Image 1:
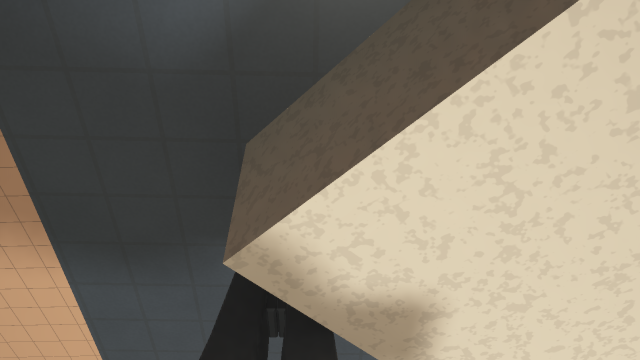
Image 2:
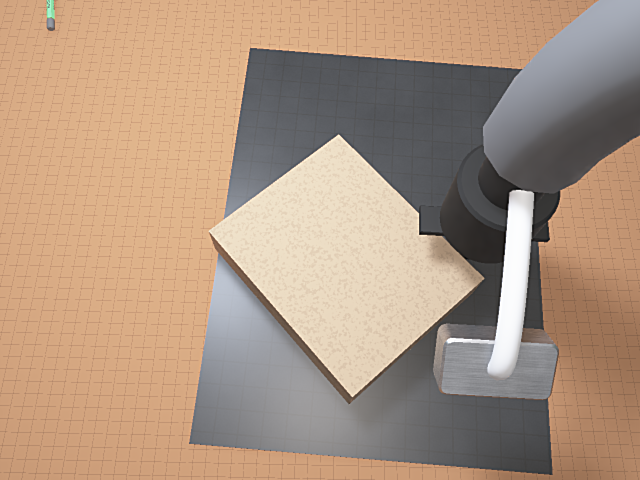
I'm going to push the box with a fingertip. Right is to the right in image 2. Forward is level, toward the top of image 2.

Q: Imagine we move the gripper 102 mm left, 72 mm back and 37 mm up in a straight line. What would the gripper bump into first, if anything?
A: The box
